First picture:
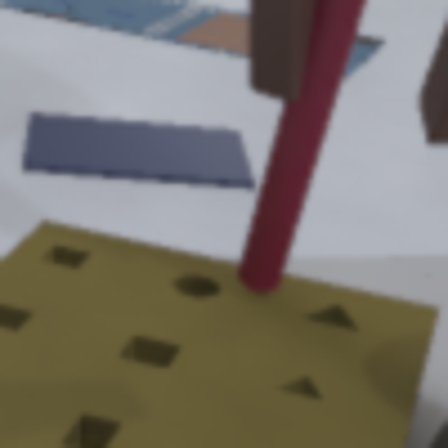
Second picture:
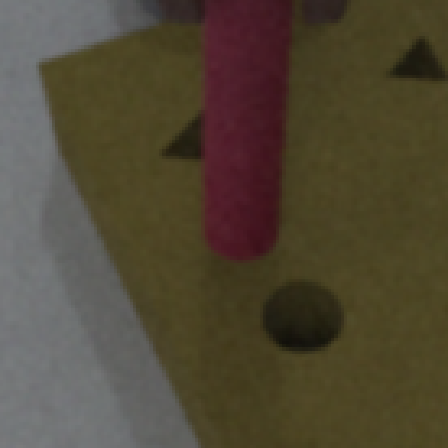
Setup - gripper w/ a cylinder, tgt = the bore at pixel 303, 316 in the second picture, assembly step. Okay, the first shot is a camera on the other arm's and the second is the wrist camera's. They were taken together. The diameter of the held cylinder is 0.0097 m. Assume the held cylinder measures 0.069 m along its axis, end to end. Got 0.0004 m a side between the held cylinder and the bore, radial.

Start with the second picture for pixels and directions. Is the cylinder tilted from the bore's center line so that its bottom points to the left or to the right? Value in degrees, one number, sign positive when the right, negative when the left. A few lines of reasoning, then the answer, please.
Bottom at (241, 238)
30 mm back along its center line: (246, 59)
If it were straight, that would be at (233, 92)
The difference has a component of 13.8 px to the right
At about 9.1 px/mm, that's 13.8 / 9.1 = 1.5 mm
Its rear end leans asin(1.5 / 30) = 3° that way, so its bottom points to the left
=> -3
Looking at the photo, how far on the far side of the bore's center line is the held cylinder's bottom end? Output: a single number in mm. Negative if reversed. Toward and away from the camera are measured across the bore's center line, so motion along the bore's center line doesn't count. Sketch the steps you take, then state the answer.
The second picture: bottom at (241, 238), bore at (303, 316)
The first picture: bottom at (257, 283), bore at (196, 286)
Let g be the gap along the axis, d the offset away from the second picture's camera, and s the offset to the right in the second picture
s ≈ -7.7 mm
In the second picture it looks 9.8 mm out along the axis: 0.48 g + 0.87 d + 0.04 s = 9.8
In the first picture it looks 2.2 mm out along the axis: 0.9 g - 0.26 d - 0.34 s = 2.2
Solving: g = 2.5 mm, d = 10.2 mm
=> +10.2
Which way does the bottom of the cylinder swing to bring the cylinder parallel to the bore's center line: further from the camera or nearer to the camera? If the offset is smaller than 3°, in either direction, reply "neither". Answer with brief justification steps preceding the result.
If it were straight, the cylinder would be seen about 32° from end-on
It's seen about 41° from end-on
Its rear end leans 41 - 32 = 9° further from the camera, so its bottom points nearer to the camera
=> further
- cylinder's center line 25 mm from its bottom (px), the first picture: (287, 180)
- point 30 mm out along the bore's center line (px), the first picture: (213, 150)
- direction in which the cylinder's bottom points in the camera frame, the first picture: [-0.19, 0.73, 0.66]
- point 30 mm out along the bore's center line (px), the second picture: (305, 182)
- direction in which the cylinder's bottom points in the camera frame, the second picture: [-0.12, 0.58, 0.81]
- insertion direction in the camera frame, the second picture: [-0.08, 0.44, 0.90]
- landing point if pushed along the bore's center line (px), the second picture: (241, 248)
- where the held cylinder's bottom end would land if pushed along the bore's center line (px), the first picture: (255, 293)
